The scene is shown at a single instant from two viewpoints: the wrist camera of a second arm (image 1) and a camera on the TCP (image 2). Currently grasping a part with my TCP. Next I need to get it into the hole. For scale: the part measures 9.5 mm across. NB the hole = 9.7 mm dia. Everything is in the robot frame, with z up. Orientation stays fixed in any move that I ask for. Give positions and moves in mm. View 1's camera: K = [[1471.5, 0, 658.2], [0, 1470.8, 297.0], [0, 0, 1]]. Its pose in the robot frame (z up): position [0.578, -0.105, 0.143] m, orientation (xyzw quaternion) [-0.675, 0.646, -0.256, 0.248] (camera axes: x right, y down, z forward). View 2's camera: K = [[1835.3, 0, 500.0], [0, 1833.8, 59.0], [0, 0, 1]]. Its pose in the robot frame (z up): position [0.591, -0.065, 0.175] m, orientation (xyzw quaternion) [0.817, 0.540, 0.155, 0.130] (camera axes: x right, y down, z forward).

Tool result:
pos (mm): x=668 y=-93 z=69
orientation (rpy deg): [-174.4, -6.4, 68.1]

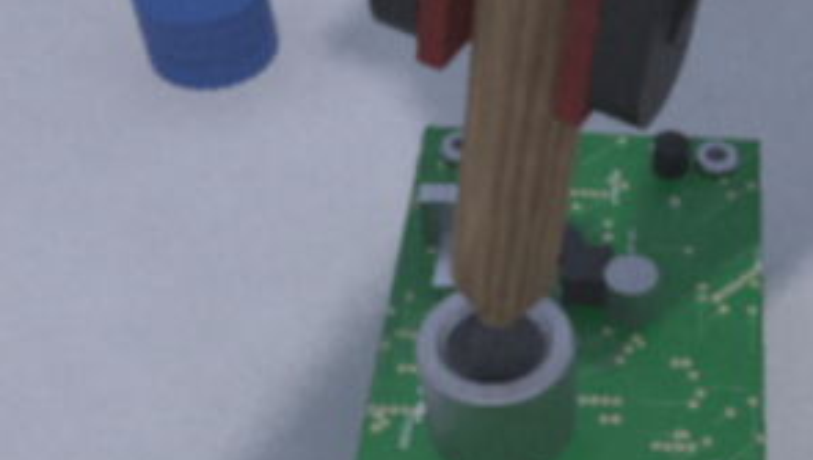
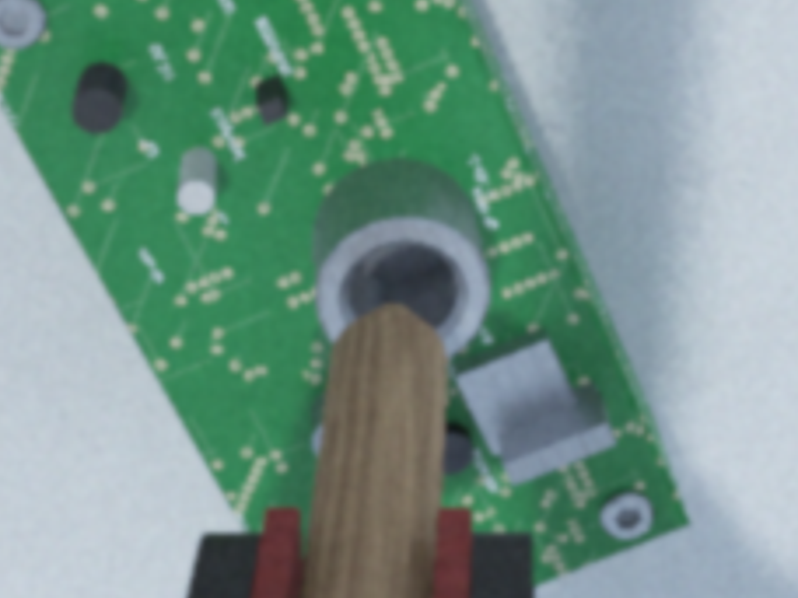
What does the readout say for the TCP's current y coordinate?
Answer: -93 mm
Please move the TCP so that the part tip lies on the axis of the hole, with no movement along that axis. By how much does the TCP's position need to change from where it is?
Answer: x=2 y=1 z=0
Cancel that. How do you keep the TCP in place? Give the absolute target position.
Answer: x=668 y=-93 z=69
